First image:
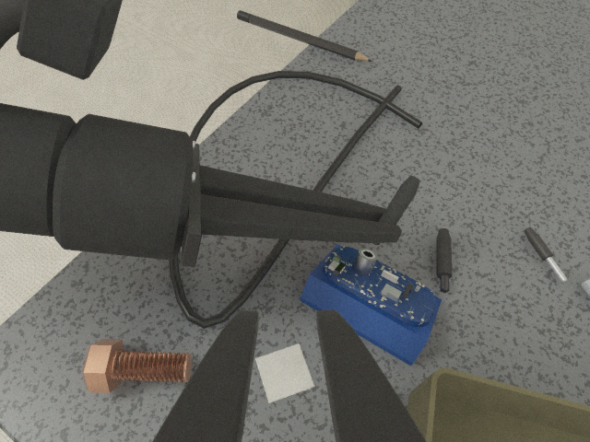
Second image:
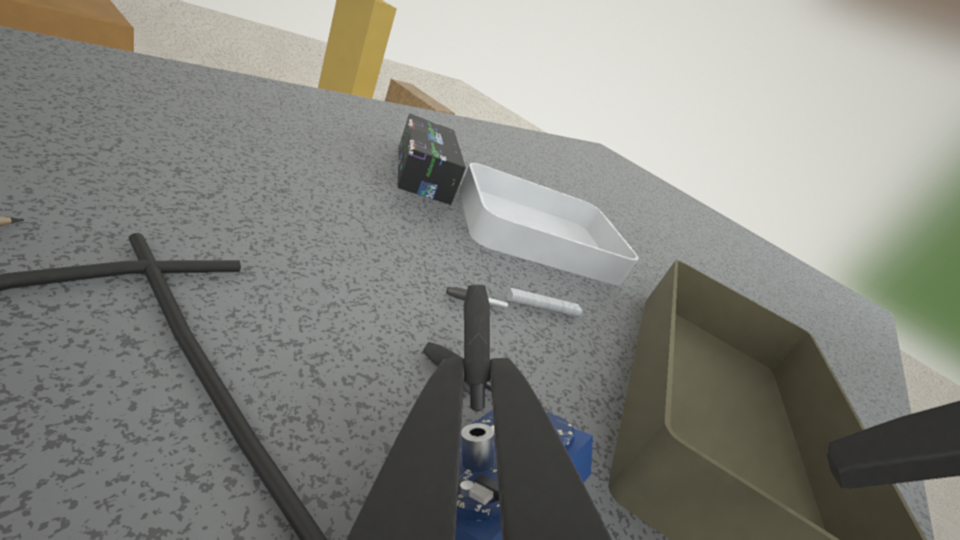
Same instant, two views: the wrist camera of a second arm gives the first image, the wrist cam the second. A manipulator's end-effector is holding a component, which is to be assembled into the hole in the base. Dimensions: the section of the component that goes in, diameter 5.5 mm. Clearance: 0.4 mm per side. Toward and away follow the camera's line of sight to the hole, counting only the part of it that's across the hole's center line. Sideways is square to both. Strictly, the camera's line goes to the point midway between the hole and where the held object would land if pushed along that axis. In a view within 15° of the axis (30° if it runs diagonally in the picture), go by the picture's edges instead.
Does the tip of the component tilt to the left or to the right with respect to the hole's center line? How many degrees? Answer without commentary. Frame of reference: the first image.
left, 6°
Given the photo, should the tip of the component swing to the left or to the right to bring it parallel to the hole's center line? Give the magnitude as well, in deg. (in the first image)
right, 6°
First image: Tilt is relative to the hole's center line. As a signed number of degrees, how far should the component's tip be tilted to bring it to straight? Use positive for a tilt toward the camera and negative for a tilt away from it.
-4°
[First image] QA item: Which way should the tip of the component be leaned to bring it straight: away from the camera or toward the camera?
The tip should be leaned 4° away from the camera.
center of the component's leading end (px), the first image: (374, 243)
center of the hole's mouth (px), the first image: (368, 254)
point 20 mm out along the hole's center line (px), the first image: (380, 227)
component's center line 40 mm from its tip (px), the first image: (410, 186)
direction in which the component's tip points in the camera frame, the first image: [-0.39, 0.79, 0.47]
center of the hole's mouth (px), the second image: (477, 432)
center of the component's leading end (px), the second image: (477, 409)
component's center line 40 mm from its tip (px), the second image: (476, 300)
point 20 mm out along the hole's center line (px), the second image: (477, 381)
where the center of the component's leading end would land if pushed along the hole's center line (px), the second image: (477, 430)
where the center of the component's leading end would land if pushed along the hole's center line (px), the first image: (369, 254)
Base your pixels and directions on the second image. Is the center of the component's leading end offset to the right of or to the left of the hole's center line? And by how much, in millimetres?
0.0 mm
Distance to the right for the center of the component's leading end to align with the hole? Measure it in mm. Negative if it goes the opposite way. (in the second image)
0.0
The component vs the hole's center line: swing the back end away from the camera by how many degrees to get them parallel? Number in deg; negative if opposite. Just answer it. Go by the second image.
-7
